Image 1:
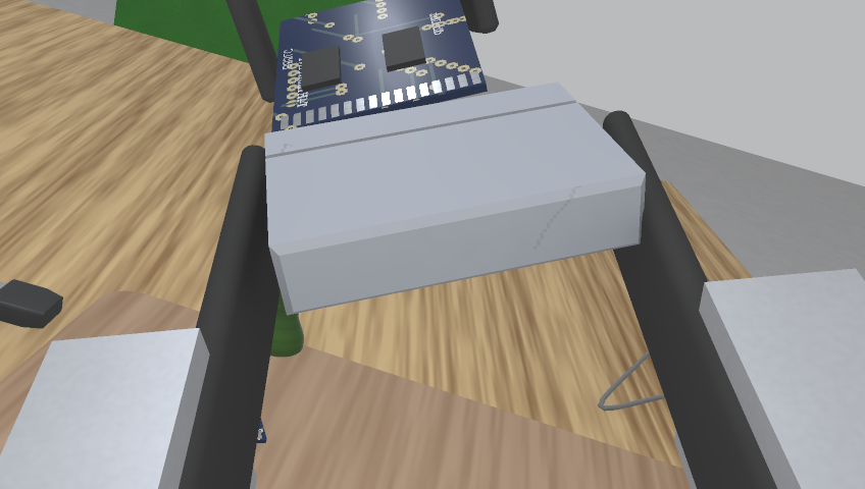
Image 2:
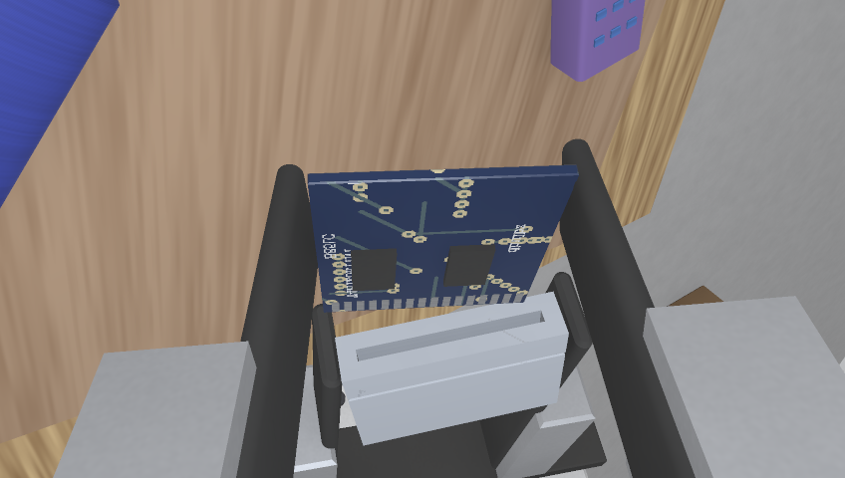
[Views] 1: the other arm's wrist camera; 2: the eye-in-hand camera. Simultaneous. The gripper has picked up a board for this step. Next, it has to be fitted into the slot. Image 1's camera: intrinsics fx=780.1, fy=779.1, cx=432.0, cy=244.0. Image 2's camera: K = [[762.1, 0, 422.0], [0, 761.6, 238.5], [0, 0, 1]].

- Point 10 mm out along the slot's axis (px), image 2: (448, 305)
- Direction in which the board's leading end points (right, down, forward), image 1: [0.11, 0.66, -0.74]
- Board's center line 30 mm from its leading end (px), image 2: (439, 209)

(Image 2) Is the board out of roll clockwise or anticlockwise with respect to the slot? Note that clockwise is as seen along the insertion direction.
Clockwise

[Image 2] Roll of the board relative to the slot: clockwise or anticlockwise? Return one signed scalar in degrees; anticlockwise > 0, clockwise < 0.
-7
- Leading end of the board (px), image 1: (379, 112)
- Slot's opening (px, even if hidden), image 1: (418, 137)
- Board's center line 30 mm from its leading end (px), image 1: (369, 24)
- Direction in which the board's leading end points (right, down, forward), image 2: [-0.06, 0.49, 0.87]
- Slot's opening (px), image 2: (450, 335)
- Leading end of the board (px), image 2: (424, 303)
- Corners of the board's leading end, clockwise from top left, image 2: (323, 304), (522, 294), (523, 302), (323, 313)

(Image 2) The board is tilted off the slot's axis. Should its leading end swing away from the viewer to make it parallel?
No
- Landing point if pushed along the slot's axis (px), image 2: (428, 338)

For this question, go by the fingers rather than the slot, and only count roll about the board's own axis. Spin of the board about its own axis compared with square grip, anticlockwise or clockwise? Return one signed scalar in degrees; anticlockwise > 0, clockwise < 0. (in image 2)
1
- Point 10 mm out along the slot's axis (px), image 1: (406, 110)

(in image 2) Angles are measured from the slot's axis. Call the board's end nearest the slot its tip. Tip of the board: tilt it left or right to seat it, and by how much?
Right by 7°

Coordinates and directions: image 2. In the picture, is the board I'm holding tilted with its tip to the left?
Yes
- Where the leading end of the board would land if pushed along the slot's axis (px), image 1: (390, 144)

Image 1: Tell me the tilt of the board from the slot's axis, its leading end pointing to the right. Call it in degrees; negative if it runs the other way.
-8

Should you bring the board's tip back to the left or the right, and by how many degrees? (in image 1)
The right, 8°
